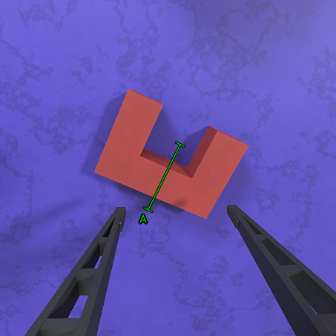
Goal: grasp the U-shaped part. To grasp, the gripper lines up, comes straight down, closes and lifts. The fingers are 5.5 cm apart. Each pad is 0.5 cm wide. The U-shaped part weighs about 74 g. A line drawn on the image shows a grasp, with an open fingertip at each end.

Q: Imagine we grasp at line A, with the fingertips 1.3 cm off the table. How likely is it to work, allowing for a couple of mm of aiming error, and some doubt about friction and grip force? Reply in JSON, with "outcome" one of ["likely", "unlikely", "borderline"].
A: {"outcome": "likely"}
